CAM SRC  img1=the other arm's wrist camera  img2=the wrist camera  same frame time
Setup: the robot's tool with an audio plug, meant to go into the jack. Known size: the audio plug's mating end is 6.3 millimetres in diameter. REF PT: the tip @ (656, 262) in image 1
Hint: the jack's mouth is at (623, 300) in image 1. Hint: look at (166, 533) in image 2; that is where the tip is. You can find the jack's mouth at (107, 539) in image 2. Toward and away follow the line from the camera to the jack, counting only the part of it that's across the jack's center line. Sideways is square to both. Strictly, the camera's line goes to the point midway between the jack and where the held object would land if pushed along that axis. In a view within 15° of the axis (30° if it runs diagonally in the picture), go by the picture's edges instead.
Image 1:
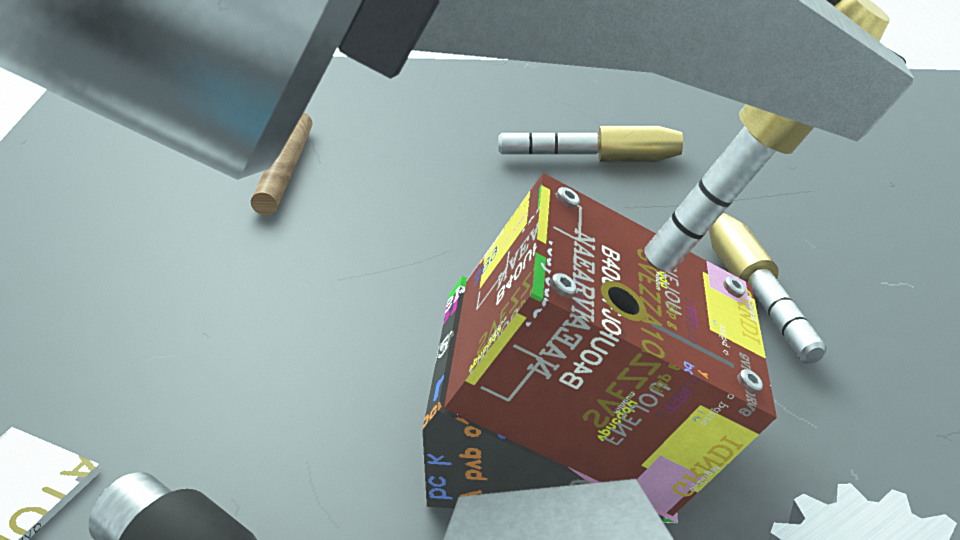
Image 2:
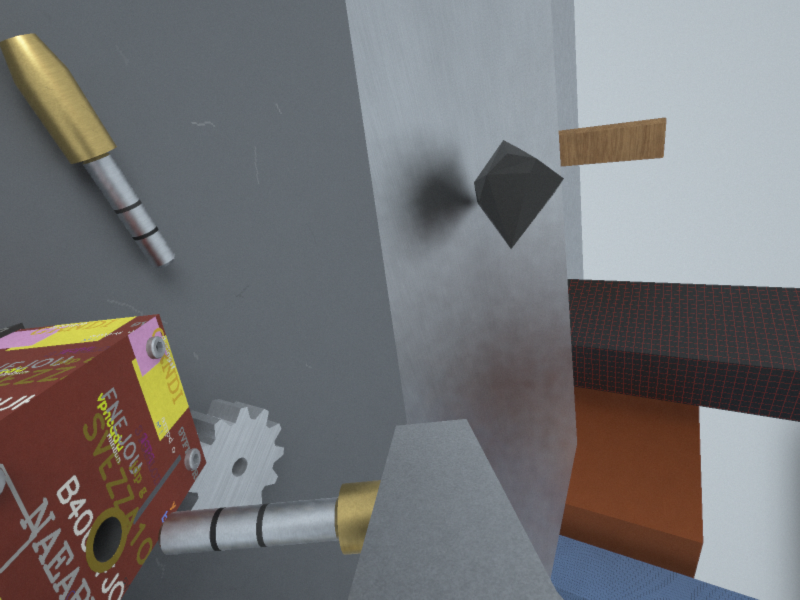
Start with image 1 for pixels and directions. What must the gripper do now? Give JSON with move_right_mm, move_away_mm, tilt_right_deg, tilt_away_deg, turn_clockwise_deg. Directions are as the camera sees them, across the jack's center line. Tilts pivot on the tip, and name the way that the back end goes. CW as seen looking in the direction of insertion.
{"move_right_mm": -0.1, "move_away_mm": 0.0, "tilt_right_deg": 0, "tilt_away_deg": 0, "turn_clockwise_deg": 0}
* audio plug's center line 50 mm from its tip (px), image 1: (852, 28)
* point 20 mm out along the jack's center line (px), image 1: (690, 221)
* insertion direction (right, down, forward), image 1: [-0.48, 0.68, 0.55]
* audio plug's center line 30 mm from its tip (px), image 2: (344, 517)
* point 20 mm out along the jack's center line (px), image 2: (224, 528)
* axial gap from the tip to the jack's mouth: 10.0 mm
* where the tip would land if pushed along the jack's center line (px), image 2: (108, 538)
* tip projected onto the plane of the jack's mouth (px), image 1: (624, 301)
